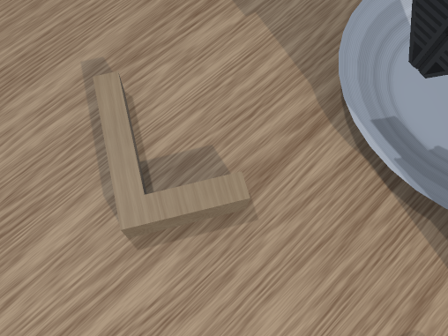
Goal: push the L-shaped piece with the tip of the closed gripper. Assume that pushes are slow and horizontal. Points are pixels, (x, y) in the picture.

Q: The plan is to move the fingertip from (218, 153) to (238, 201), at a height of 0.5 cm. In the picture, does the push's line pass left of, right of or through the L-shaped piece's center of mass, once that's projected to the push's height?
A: Right of it

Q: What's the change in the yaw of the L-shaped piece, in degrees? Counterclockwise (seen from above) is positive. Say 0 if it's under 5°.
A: -20
